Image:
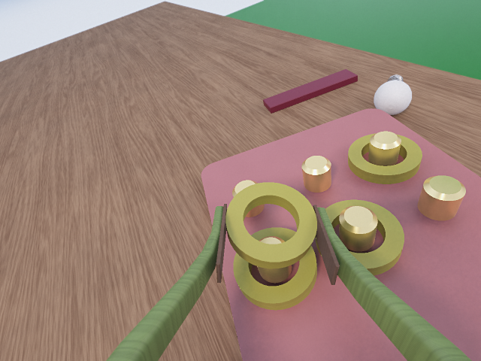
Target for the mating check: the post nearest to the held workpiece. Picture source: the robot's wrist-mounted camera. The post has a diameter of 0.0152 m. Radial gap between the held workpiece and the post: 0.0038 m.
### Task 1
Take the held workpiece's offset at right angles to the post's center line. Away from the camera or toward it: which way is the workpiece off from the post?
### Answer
away

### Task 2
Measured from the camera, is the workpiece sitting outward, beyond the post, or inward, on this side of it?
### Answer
Outward

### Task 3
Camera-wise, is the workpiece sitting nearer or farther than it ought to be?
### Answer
farther

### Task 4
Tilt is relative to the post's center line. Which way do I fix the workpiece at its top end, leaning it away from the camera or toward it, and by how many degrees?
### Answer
Away from the camera, 10.9°

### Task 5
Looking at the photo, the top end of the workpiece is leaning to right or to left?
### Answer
right

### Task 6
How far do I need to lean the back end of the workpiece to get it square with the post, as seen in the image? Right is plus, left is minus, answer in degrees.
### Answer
-11.3°

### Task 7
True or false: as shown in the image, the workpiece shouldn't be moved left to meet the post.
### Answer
False

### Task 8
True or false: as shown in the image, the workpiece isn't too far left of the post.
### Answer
True

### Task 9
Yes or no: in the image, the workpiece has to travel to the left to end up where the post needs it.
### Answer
Yes
